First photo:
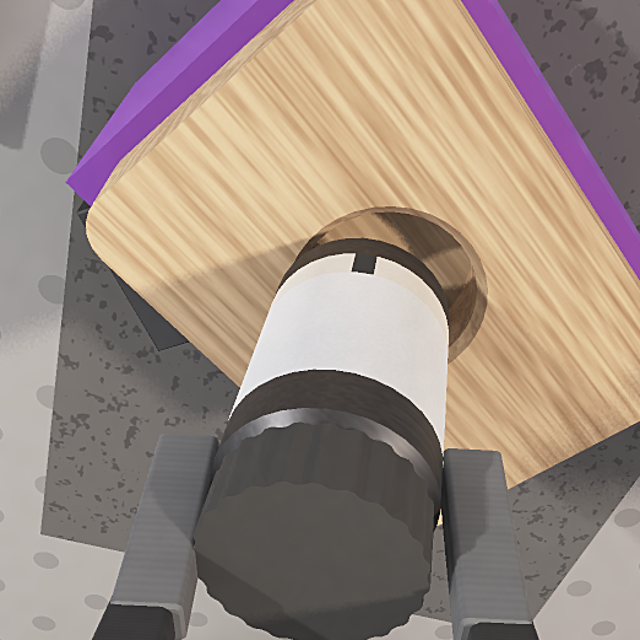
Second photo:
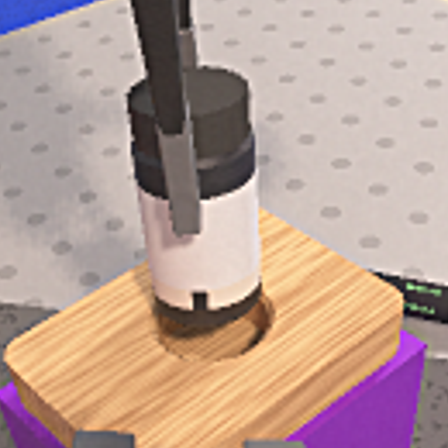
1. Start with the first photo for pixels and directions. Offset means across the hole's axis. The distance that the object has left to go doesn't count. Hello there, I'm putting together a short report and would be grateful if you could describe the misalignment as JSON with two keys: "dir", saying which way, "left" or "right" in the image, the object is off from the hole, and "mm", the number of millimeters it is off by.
{"dir": "left", "mm": 5}
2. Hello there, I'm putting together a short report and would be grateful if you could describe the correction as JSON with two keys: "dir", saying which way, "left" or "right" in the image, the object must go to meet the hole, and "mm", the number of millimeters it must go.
{"dir": "right", "mm": 5}
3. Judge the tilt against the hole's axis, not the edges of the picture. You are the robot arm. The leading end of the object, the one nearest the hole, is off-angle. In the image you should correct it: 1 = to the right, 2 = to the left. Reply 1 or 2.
2
